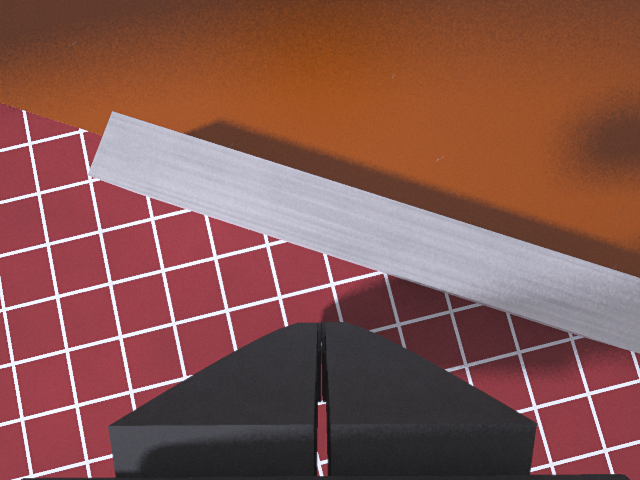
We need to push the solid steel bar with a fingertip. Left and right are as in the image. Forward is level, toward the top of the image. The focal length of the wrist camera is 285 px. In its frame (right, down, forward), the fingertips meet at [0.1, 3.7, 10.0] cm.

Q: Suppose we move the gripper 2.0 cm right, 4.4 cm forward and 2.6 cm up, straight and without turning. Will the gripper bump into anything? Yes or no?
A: Yes

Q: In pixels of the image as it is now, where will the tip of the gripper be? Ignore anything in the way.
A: [394, 207]

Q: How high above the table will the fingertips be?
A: 3.1 cm
